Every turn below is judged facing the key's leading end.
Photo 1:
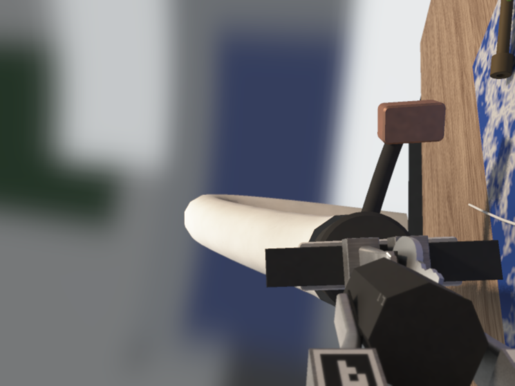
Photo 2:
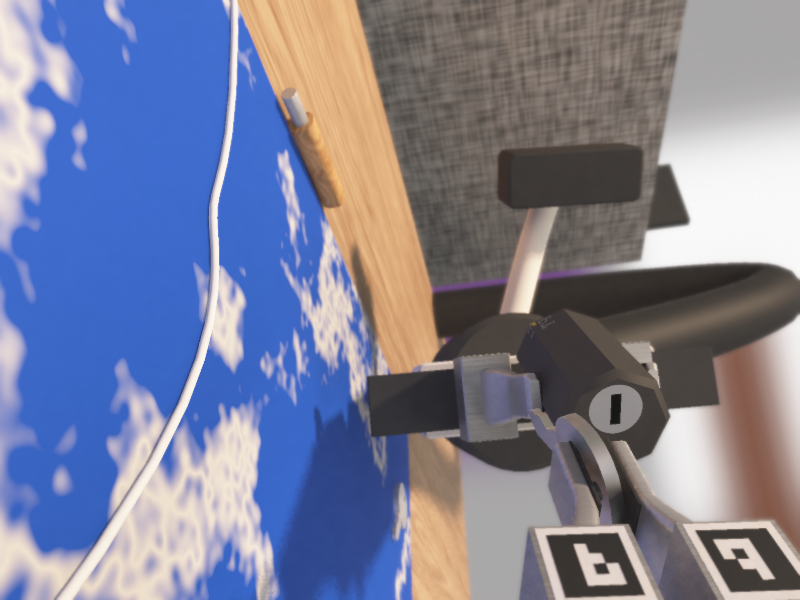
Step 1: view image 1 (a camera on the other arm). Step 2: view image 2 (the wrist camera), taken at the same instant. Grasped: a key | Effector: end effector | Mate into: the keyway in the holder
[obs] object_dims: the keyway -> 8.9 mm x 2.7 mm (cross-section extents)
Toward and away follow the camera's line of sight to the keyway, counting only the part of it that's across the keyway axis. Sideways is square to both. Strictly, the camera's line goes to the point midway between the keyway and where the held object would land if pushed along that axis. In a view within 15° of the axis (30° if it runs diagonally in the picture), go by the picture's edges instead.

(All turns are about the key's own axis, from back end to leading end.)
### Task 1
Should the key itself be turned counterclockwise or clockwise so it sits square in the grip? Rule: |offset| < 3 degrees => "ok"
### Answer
Counterclockwise
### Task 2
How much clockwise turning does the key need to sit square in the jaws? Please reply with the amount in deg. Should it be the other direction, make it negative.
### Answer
-14.0
